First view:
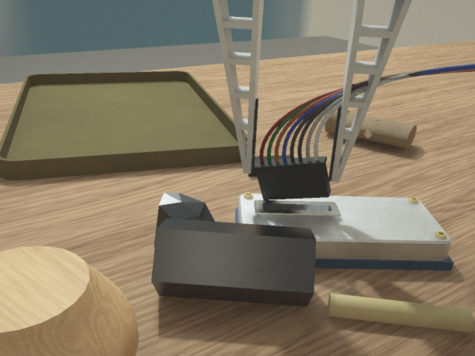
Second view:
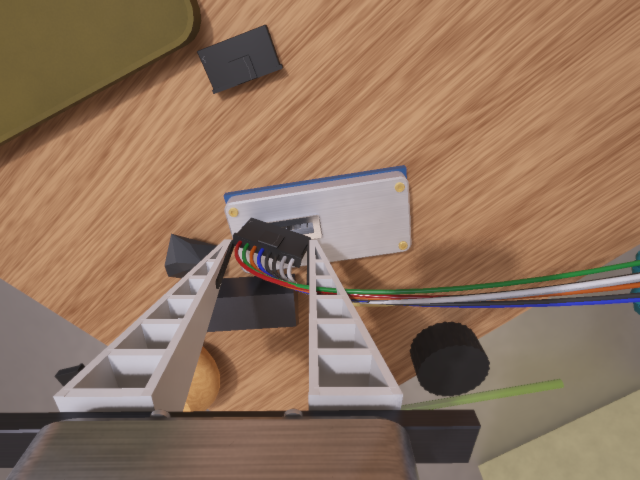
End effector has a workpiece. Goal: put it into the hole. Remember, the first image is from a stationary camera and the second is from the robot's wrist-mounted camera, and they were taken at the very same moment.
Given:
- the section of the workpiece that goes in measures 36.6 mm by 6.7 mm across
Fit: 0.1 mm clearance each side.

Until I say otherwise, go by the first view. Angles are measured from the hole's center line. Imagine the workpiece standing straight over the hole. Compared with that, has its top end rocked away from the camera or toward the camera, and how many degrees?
Toward the camera, 4.1 degrees.
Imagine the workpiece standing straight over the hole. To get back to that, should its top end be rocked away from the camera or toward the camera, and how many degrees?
Away from the camera, 4.1 degrees.
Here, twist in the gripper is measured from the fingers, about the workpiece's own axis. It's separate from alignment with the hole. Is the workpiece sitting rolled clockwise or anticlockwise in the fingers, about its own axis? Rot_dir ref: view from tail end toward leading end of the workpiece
Clockwise
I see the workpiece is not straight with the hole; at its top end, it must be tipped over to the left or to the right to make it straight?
It must be tipped to the right.
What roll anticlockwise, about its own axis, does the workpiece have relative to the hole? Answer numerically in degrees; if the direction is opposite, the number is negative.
-21.4
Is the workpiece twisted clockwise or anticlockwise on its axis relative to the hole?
Clockwise
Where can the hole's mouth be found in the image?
(297, 207)
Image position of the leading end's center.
(296, 195)
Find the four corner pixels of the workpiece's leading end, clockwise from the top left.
(266, 194), (331, 191), (329, 197), (262, 200)
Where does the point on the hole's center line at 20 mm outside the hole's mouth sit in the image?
(300, 173)
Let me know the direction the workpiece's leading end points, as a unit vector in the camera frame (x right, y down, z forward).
[0.25, 0.87, 0.43]
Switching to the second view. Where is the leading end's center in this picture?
(280, 231)
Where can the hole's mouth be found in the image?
(282, 232)
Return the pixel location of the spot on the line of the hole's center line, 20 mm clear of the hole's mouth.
(279, 249)
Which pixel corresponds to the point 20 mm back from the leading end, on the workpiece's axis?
(266, 250)
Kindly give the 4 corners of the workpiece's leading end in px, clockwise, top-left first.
(250, 216), (311, 237), (309, 246), (249, 226)
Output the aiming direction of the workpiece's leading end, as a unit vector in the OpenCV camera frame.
[0.26, -0.51, 0.82]
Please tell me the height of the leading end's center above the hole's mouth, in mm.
5.2 mm
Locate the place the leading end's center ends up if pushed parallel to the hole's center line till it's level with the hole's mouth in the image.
(280, 227)
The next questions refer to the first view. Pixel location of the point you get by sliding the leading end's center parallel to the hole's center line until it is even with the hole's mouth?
(295, 204)
